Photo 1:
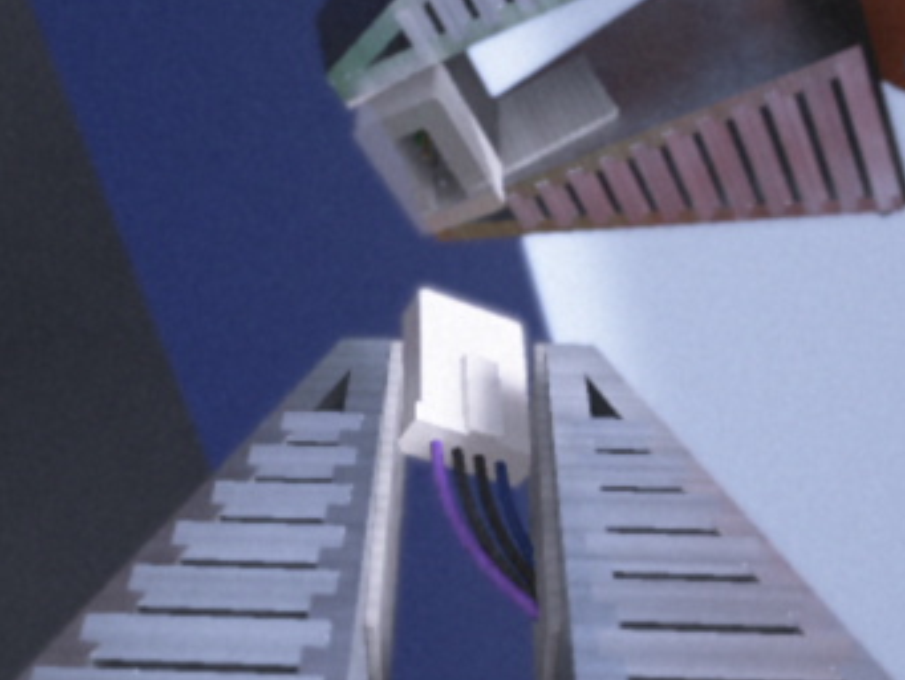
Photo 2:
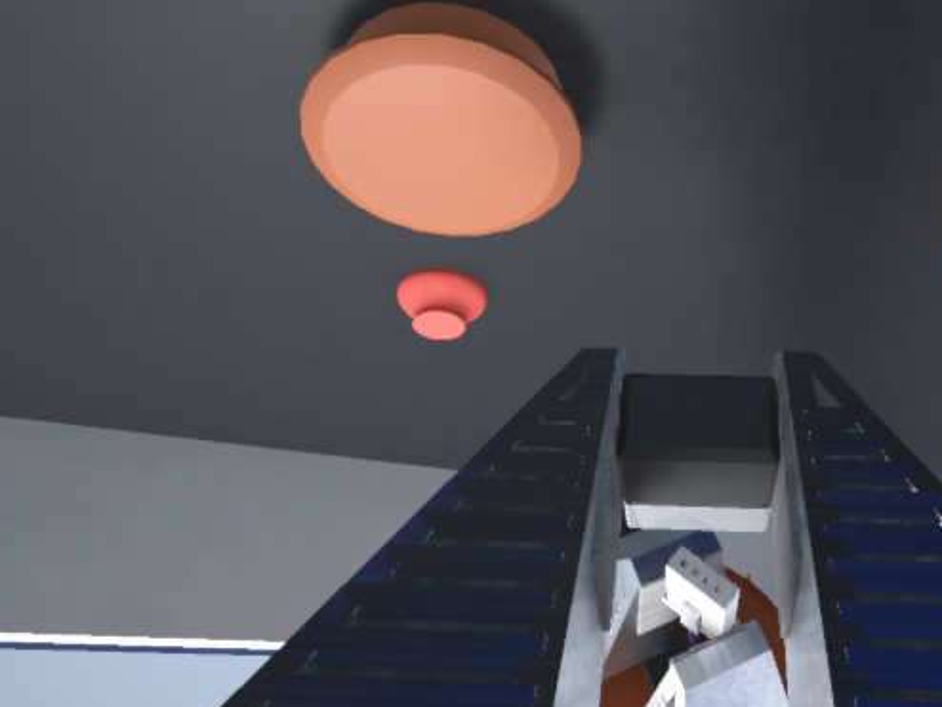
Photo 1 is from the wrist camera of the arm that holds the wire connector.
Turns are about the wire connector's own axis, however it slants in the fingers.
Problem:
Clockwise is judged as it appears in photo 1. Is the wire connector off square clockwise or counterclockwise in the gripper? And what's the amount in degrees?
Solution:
clockwise, 28°
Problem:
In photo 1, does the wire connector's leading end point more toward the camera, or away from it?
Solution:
away
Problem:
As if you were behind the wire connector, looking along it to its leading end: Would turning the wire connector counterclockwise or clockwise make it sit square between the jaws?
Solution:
counterclockwise
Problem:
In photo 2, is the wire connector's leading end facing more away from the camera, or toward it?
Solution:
toward
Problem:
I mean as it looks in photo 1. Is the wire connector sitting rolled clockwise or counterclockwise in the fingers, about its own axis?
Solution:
clockwise
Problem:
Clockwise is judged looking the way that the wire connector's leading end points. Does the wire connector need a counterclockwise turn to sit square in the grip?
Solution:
yes
